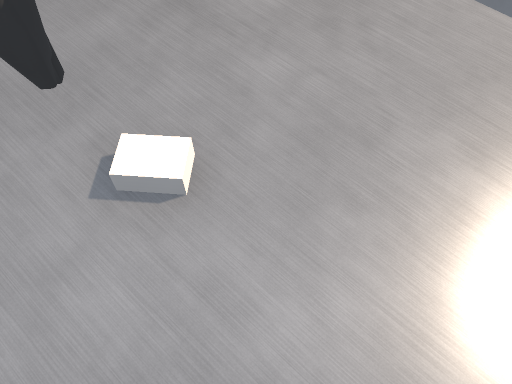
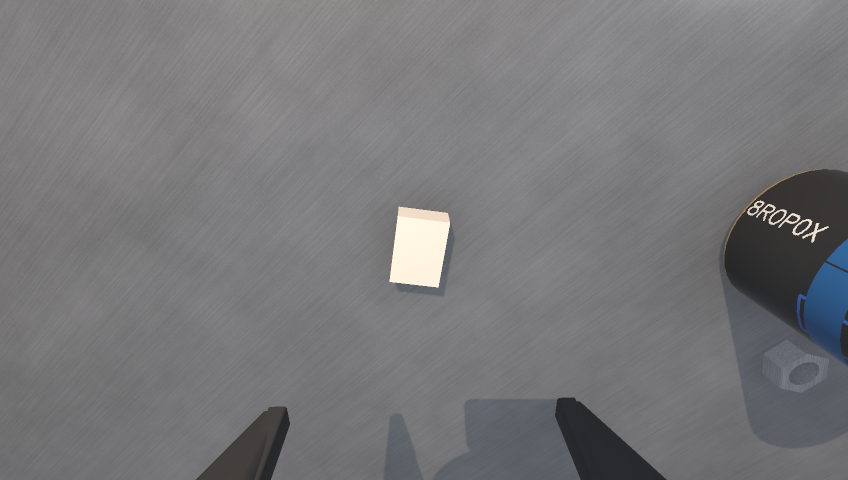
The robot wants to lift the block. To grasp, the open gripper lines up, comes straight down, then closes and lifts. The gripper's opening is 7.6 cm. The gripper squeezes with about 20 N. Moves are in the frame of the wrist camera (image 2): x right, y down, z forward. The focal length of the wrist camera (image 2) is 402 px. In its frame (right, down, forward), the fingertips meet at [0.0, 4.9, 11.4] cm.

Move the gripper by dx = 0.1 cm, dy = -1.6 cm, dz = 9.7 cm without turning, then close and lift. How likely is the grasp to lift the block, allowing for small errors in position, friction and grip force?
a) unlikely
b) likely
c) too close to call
a

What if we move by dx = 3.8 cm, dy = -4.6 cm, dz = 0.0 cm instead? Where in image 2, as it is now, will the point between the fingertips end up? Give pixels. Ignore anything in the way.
[556, 250]

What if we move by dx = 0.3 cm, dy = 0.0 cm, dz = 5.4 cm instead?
[430, 356]

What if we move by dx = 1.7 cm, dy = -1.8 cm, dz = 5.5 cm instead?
[464, 313]

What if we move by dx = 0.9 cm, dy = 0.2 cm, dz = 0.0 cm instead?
[455, 417]

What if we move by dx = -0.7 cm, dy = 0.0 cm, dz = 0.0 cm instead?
[399, 410]

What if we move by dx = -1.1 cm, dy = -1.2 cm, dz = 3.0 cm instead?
[392, 342]

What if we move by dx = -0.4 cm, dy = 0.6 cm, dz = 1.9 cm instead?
[411, 405]

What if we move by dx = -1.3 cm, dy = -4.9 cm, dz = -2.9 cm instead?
[359, 239]
